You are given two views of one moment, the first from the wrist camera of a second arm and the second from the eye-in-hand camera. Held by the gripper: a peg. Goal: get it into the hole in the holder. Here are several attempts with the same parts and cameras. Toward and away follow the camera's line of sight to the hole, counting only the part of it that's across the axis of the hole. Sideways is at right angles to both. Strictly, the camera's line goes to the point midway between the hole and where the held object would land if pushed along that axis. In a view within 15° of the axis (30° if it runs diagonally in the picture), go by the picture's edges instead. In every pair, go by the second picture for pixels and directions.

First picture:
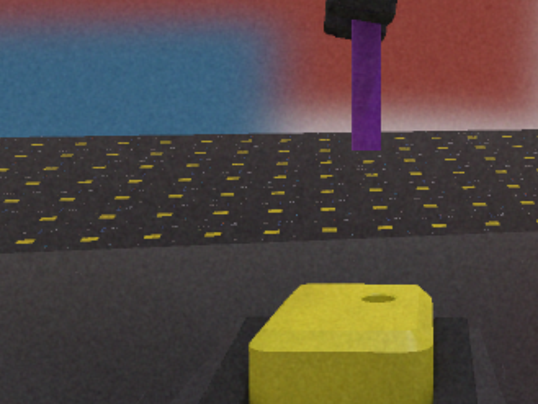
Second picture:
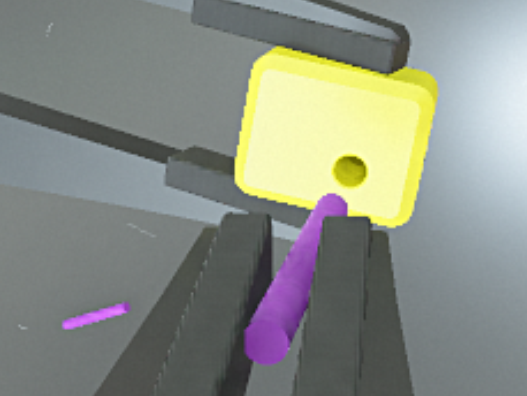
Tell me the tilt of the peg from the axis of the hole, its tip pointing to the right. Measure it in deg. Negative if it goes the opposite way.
0.0
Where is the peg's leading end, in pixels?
[332, 209]
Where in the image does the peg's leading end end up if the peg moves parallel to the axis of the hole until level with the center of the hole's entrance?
[356, 161]
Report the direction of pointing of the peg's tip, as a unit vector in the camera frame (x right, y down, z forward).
[0.10, -0.15, 0.98]
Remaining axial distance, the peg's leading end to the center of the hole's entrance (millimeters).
25.2 mm

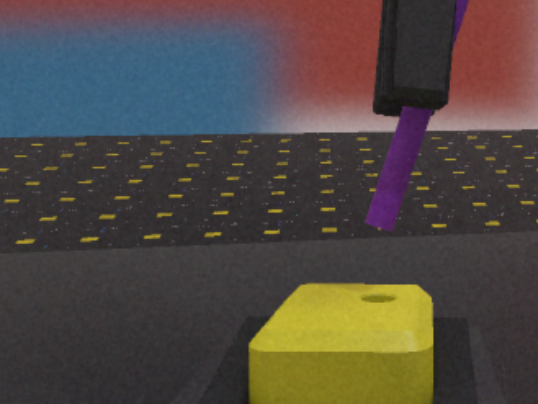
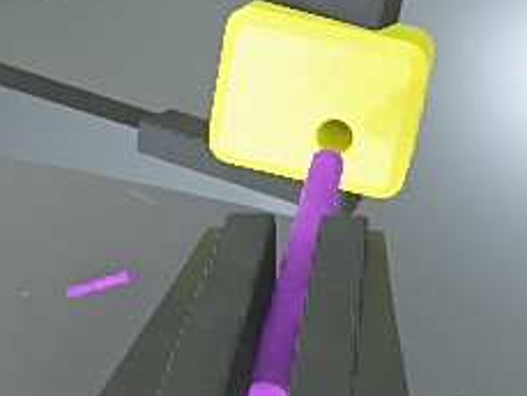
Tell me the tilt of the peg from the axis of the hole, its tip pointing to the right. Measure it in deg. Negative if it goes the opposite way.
-1.1
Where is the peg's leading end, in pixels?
[327, 162]
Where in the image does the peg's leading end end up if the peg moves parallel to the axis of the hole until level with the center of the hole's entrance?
[342, 138]
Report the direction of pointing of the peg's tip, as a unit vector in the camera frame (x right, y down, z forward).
[0.10, -0.49, 0.87]
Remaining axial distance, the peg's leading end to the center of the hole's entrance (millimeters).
12.1 mm

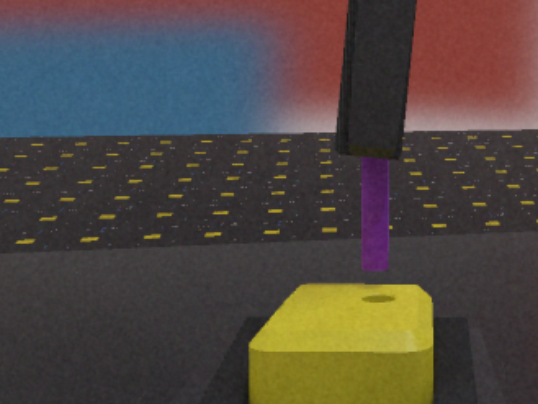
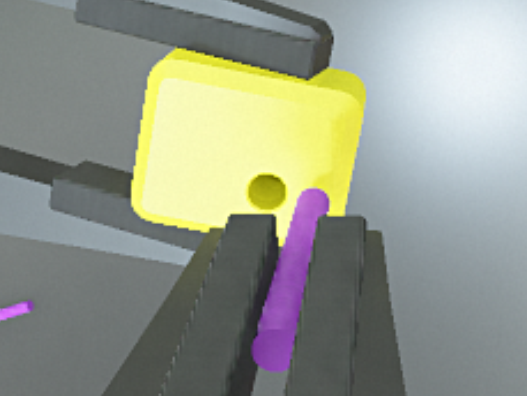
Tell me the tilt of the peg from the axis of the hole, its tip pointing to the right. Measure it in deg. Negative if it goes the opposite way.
0.0
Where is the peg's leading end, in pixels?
[313, 203]
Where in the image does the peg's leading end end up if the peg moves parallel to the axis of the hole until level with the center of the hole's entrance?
[315, 194]
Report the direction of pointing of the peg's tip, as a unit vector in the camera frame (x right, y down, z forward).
[0.01, -0.19, 0.98]
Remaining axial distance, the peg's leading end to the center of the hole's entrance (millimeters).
3.5 mm

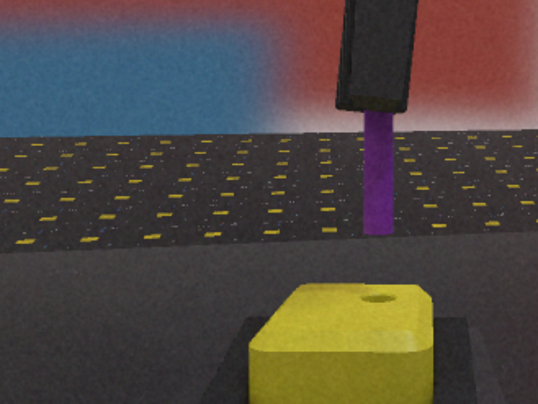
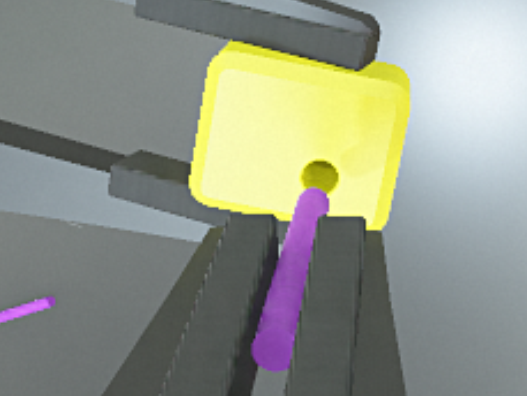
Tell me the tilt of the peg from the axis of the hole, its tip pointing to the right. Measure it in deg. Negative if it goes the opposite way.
0.0
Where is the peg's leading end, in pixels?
[313, 203]
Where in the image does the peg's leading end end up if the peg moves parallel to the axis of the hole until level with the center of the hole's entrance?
[319, 178]
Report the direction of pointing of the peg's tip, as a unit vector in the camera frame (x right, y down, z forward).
[0.01, -0.19, 0.98]
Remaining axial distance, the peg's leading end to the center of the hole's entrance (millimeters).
11.2 mm
